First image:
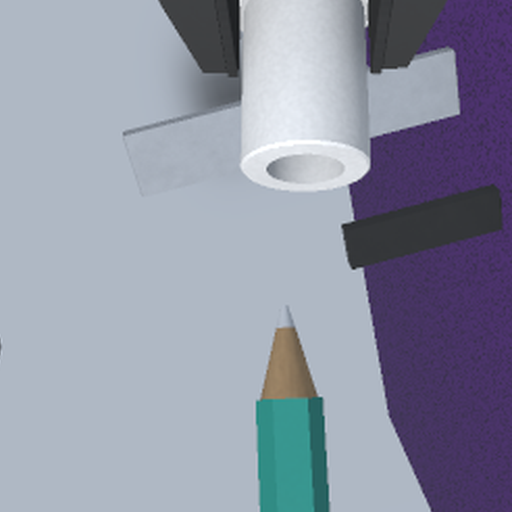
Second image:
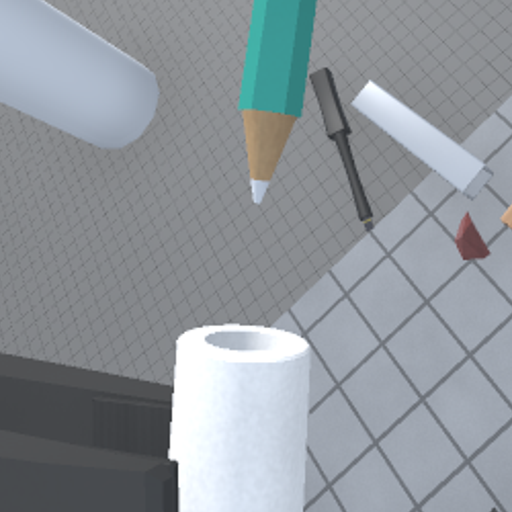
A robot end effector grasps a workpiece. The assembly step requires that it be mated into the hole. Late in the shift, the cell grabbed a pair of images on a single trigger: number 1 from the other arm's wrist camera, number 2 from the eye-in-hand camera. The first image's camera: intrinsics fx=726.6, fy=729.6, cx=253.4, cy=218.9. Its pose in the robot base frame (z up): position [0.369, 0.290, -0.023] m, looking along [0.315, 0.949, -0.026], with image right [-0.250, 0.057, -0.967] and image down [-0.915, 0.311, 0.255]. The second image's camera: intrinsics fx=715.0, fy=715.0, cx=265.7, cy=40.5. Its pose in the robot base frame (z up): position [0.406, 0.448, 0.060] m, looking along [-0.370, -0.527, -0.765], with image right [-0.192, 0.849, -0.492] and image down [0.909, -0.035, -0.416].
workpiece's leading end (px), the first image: (284, 305)
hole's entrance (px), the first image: (305, 169)
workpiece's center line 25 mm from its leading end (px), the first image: (293, 493)
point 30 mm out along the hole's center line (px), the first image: (307, 378)
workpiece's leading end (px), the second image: (257, 203)
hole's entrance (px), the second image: (244, 340)
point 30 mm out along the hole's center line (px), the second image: (256, 129)
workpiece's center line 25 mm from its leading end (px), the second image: (281, 31)
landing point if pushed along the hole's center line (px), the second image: (248, 348)
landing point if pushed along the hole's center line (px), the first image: (284, 176)

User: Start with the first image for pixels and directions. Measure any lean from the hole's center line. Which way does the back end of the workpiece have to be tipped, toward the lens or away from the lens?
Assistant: Toward the lens

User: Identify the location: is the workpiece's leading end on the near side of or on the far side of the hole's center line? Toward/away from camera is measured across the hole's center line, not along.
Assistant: far side

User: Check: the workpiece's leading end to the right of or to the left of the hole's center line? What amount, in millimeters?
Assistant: left, 3.1 mm

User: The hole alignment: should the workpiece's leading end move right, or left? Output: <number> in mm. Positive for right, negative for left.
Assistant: 3.1

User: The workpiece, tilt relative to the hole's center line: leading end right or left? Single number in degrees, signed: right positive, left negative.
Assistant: -2.7

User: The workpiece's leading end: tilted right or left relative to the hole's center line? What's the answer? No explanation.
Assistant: left

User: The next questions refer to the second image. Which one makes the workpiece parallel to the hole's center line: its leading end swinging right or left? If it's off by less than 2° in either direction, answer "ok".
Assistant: right
